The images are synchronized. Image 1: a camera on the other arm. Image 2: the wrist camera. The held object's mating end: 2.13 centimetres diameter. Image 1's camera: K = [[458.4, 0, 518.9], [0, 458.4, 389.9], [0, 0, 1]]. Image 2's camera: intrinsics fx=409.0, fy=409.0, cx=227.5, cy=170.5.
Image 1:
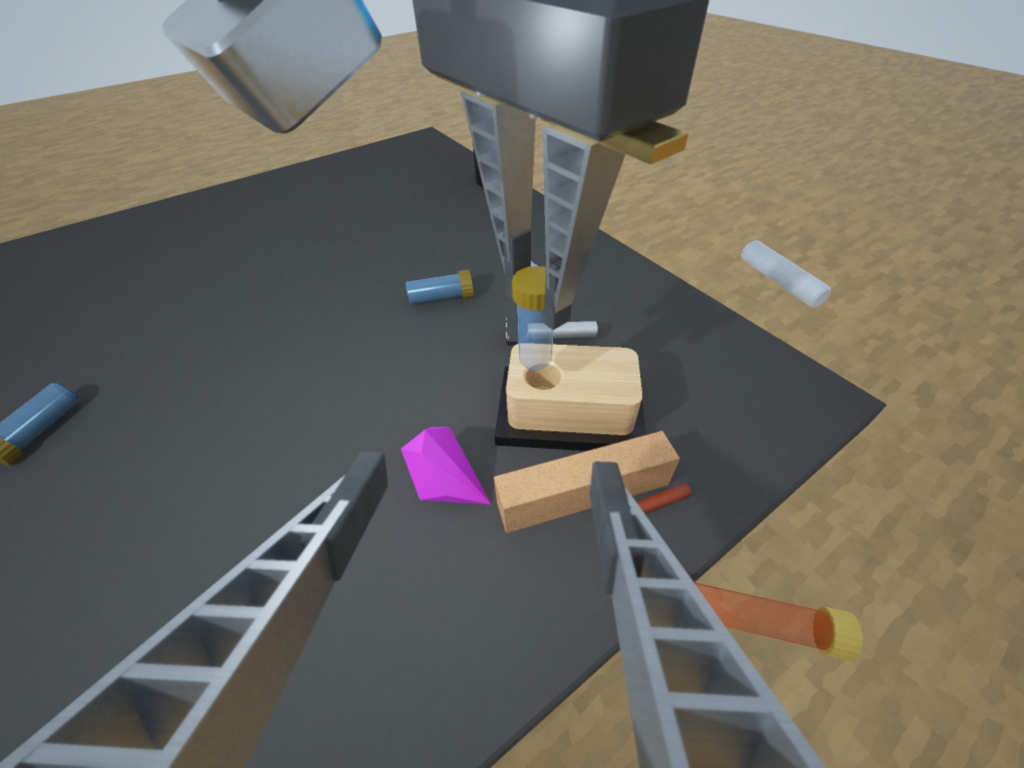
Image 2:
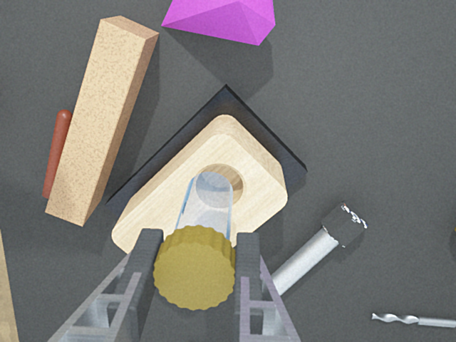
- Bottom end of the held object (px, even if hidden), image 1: (535, 359)
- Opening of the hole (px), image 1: (543, 374)
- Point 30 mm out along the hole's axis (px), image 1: (544, 342)
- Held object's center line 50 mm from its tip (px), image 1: (536, 296)
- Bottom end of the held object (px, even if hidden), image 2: (209, 192)
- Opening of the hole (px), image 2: (219, 188)
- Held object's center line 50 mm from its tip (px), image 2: (197, 257)
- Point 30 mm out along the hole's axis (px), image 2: (215, 218)
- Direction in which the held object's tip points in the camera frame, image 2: [0.04, -0.40, 0.92]
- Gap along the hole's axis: 24 mm
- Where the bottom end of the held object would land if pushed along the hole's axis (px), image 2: (213, 171)
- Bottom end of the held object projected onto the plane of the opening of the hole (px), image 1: (535, 383)
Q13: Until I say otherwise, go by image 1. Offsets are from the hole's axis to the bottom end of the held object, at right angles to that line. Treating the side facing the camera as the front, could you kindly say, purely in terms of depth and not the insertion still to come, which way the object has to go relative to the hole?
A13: Toward the back
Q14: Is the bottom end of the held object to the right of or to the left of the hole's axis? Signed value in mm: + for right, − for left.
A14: -5
